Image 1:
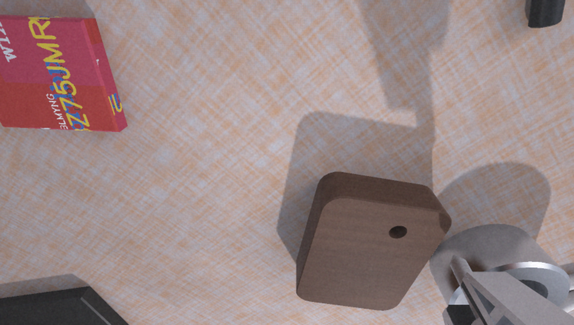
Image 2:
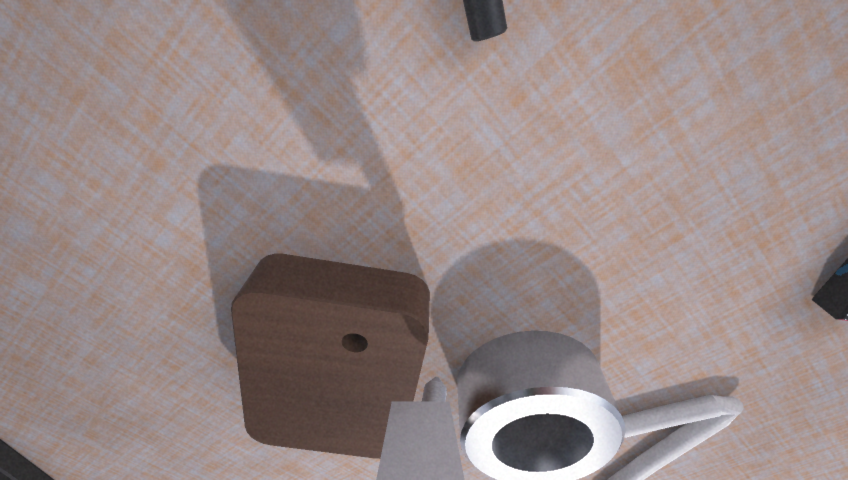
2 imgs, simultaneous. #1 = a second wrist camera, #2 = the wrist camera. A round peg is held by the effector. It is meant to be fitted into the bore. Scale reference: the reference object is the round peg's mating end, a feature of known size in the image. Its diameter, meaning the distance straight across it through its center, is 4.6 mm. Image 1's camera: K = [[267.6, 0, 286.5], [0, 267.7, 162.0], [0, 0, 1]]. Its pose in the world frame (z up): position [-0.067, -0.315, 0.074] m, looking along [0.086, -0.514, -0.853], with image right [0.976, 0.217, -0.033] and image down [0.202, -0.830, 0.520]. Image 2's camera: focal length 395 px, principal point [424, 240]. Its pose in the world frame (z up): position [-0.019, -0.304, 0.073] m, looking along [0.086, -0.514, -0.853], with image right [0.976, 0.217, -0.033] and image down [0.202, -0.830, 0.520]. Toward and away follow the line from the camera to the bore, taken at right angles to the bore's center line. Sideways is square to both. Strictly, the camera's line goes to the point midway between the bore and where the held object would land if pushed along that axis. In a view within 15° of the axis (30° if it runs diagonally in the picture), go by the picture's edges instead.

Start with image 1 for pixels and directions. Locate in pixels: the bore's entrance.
[397, 232]
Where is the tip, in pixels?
[454, 256]
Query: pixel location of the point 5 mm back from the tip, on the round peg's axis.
[461, 269]
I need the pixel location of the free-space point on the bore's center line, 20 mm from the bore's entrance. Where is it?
[423, 292]
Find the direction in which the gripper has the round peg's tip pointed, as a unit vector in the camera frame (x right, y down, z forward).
[0.14, -0.47, 0.87]
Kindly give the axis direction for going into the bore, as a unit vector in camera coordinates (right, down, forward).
[0.03, -0.52, 0.85]
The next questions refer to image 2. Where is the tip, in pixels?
[437, 378]
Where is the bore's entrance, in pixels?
[354, 343]
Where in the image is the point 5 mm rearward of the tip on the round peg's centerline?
[434, 398]
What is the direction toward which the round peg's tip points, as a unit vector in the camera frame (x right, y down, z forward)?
[0.14, -0.47, 0.87]
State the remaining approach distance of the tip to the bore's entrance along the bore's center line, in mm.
3.6 mm
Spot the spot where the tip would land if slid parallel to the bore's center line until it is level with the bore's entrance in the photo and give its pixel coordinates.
[437, 364]
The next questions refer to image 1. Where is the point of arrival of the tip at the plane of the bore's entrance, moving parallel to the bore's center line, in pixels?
[448, 247]
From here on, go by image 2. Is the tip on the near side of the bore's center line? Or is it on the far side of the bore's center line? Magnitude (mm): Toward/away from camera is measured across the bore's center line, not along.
3.9 mm to the far side
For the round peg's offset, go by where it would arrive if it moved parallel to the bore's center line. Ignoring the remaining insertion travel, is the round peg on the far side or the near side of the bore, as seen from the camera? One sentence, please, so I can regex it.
It is on the far side.
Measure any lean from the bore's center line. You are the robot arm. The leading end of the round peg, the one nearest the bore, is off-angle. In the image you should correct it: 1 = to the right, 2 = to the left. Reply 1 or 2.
2
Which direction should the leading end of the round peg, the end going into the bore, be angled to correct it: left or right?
left
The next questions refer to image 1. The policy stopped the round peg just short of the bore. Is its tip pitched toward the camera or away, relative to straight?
Its tip is pitched away from the camera.
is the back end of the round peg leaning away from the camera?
no
